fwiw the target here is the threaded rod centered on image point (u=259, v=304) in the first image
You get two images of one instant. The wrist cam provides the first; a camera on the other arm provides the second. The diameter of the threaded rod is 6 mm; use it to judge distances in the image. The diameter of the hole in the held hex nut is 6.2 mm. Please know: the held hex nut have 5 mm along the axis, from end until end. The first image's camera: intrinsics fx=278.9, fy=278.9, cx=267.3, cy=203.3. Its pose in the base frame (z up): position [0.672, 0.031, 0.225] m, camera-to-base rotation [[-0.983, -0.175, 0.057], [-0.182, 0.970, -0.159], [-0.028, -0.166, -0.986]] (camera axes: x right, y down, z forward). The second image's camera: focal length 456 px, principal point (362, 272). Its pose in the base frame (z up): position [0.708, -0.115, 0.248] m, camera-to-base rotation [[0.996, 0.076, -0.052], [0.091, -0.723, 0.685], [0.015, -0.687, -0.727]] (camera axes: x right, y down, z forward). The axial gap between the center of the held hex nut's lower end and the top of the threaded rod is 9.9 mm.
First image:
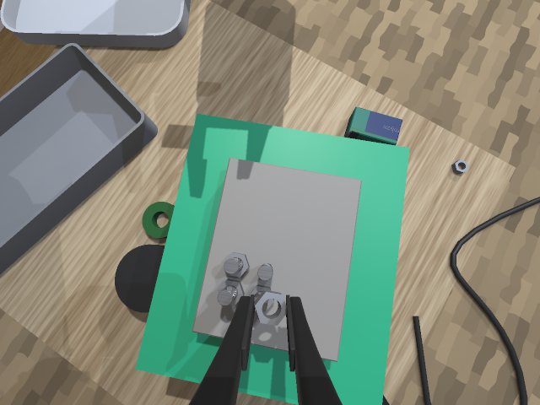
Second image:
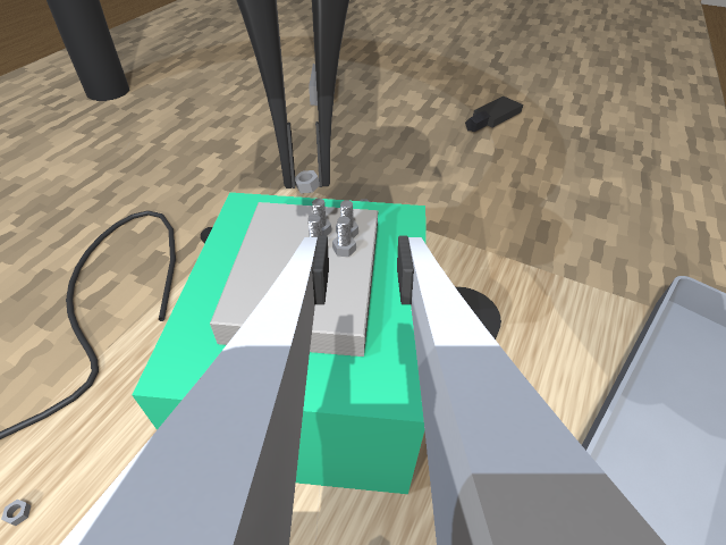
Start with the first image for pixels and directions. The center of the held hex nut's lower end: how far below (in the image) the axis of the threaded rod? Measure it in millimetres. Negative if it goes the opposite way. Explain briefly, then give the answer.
Leading end at (269, 305), threaded rod at (259, 304)
Gap along the axis ≈ 9.9 mm
Pushed straight on, it lands at (269, 300)
Its miss has a component of 4.5 px toward the top of the picture
Scale that way ≈ 2.81 px/mm
Offset = 4.5 / 2.81 = 1.6 mm
So: -1.6

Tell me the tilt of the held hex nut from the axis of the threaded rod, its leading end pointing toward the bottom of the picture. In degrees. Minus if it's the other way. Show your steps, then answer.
Leading end at (269, 305)
10 mm back along its center line: (274, 312)
If it were straight, that would be at (268, 311)
The difference has a component of 0.2 px toward the bottom of the picture
At about 3.47 px/mm, that's 0.2 / 3.47 = 0.1 mm
Its back end leans asin(0.1 / 10) = 1° that way, so its leading end points toward the top of the picture
So: -1

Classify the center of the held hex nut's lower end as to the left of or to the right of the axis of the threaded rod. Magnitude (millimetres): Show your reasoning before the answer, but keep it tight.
Leading end at (269, 305), threaded rod at (259, 304)
Gap along the axis ≈ 9.9 mm
Pushed straight on, it lands at (269, 300)
Its miss has a component of 10.3 px to the right
Scale that way ≈ 2.68 px/mm
Offset = 10.3 / 2.68 = 3.8 mm
So: right, 3.8 mm

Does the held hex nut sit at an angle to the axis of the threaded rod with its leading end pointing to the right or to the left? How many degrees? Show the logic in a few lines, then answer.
Leading end at (269, 305)
10 mm back along its center line: (274, 312)
If it were straight, that would be at (268, 311)
The difference has a component of 6.1 px to the right
At about 3.3 px/mm, that's 6.1 / 3.3 = 1.8 mm
Its back end leans asin(1.8 / 10) = 10° that way, so its leading end points to the left
So: left, 10°

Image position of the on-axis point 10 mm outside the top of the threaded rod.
(257, 310)

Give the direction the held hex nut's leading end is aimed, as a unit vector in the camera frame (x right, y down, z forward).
[-0.16, 0.16, 0.97]

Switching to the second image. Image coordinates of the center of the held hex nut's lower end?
(308, 186)

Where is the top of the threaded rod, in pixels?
(318, 201)

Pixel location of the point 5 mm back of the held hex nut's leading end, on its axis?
(305, 177)

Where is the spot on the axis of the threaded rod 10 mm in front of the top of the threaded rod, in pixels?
(317, 184)

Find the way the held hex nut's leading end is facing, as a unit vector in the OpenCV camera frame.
[0.17, 0.67, 0.72]

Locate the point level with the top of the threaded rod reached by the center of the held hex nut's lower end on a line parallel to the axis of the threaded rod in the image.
(310, 204)
